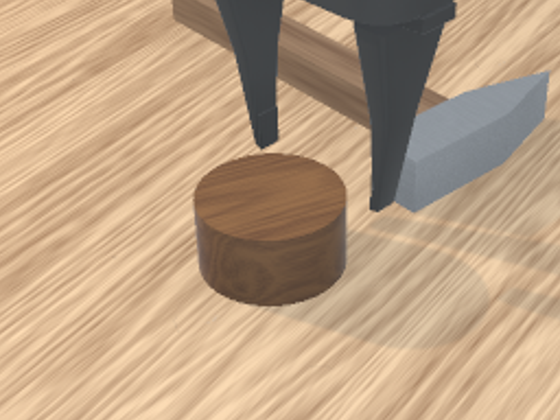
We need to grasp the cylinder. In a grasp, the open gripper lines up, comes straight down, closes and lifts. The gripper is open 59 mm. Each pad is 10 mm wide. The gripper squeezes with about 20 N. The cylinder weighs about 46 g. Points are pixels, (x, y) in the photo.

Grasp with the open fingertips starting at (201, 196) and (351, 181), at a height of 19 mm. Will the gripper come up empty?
Yes.
